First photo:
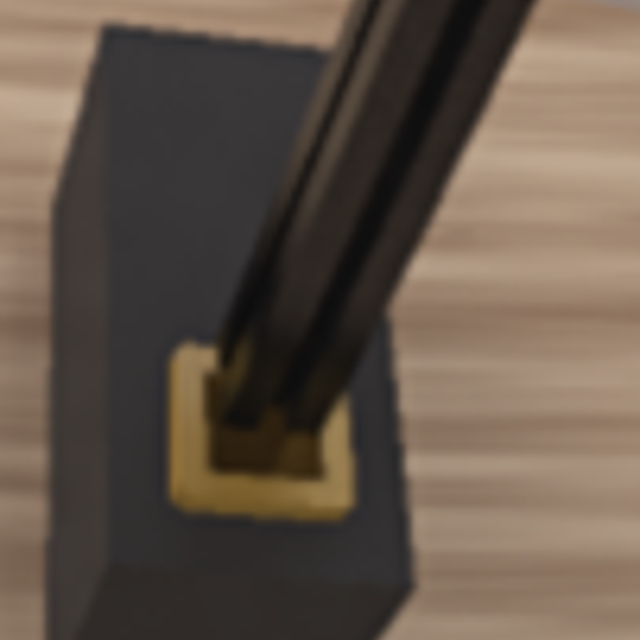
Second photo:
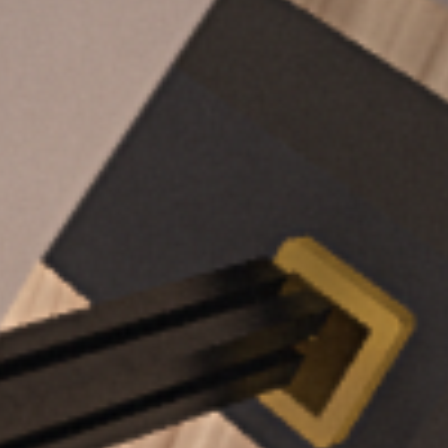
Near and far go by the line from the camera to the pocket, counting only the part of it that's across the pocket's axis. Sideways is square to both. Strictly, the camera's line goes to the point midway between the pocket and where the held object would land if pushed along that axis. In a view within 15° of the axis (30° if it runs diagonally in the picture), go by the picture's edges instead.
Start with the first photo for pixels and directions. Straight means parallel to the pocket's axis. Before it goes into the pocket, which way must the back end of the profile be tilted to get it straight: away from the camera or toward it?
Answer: The back end must be tilted 2° away from the camera.

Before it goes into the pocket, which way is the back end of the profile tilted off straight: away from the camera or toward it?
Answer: The back end is tilted 2° toward the camera.

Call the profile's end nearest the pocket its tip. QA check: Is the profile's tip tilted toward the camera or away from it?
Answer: The tip is tilted 2° away from the camera.

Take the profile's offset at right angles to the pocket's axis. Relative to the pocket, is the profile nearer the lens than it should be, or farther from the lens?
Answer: Farther

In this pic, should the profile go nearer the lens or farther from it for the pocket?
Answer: Nearer
